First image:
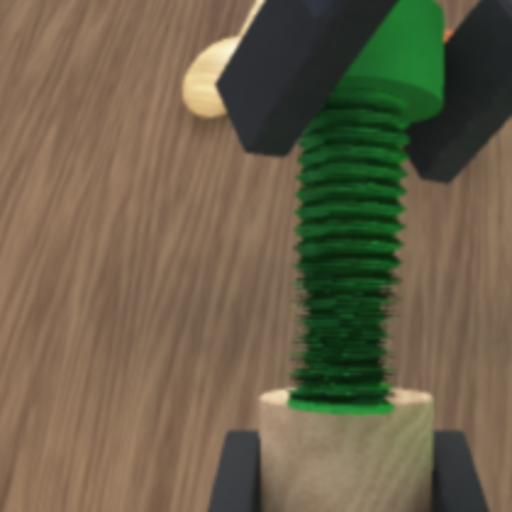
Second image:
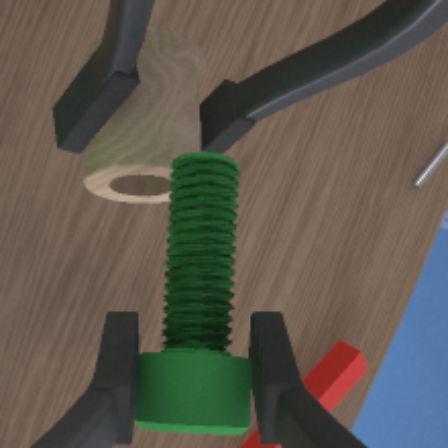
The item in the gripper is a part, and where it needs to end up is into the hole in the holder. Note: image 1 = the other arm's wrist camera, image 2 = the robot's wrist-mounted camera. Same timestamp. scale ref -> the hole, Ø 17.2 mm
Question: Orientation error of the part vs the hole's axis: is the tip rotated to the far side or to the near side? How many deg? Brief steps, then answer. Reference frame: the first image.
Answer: Tip at (340, 408)
50 mm back along its center line: (357, 66)
If it were straight, that would be at (340, 62)
The difference has a component of 2.7 px to the far side
At about 2.12 px/mm, that's 2.7 / 2.12 = 1.3 mm
Its back end leans asin(1.3 / 50) = 1° that way, so its tip points to the near side
Answer: Near side, 1°

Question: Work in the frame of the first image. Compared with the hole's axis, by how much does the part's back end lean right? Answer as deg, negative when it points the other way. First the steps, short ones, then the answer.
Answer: Tip at (340, 408)
50 mm back along its center line: (357, 66)
If it were straight, that would be at (340, 62)
The difference has a component of 17.3 px right
At about 6.99 px/mm, that's 17.3 / 6.99 = 2.5 mm
Its back end leans asin(2.5 / 50) = 3° that way, so its tip points left
Answer: +3

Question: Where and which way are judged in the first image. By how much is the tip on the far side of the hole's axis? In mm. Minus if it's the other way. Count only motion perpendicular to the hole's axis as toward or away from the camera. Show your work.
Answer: The first image: tip at (340, 408), hole at (346, 395)
The second image: tip at (205, 164), hole at (142, 185)
Let g be the gap along the axis, d the offset away from the first image's camera, and s the offset to the right in the first image
s ≈ -1.0 mm
In the first image it looks -1.9 mm out along the axis: 0.99 g + 0.11 d = -1.9
In the second image it looks 14.4 mm across the axis (right is positive): -0.59 d - 0.81 s = 14.4
Solving: g = 0.6 mm, d = -23.0 mm
Answer: -23.0

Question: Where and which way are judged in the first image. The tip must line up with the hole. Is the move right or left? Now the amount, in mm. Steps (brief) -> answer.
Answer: Tip at (340, 408), hole at (346, 395)
Gap along the axis ≈ 0.6 mm
Pushed straight in, it lands at (340, 412)
Its miss has a component of 6.4 px left
Scale that way ≈ 6.39 px/mm
Offset = 6.4 / 6.39 = 1.0 mm
Answer: Right, 1.0 mm
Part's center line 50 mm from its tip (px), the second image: (194, 384)
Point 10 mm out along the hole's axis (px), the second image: (141, 223)
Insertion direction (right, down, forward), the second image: [0.00, -0.99, 0.14]
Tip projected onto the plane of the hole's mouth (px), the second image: (205, 161)
